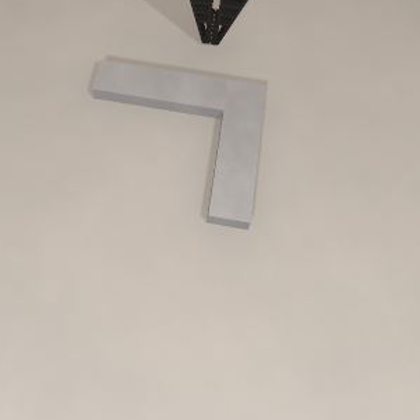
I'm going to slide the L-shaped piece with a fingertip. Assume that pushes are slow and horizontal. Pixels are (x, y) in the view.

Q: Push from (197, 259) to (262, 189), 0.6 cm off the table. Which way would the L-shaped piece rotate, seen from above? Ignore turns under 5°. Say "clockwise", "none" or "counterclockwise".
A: counterclockwise
